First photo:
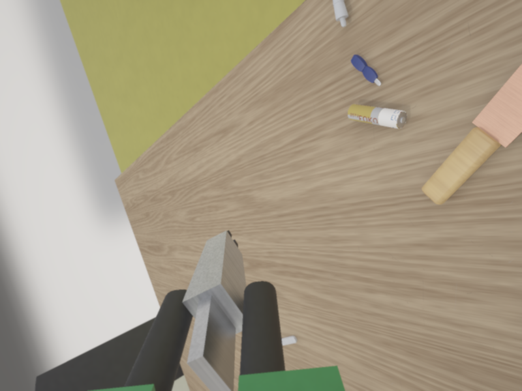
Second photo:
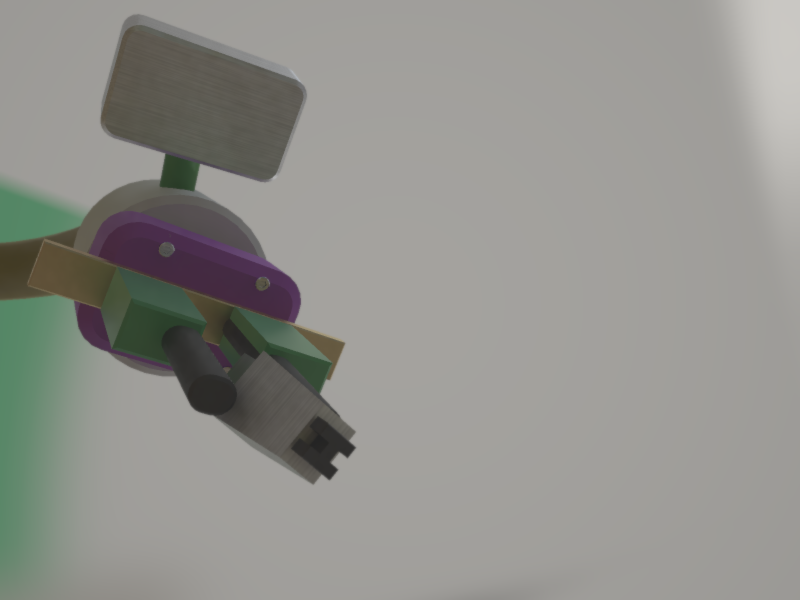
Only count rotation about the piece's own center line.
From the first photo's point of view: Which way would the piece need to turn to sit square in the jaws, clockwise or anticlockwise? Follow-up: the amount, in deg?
22° clockwise
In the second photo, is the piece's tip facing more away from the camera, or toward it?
Toward
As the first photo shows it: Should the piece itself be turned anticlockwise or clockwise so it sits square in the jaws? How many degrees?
22° clockwise
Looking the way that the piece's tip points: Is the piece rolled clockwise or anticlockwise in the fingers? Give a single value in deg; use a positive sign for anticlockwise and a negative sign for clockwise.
22
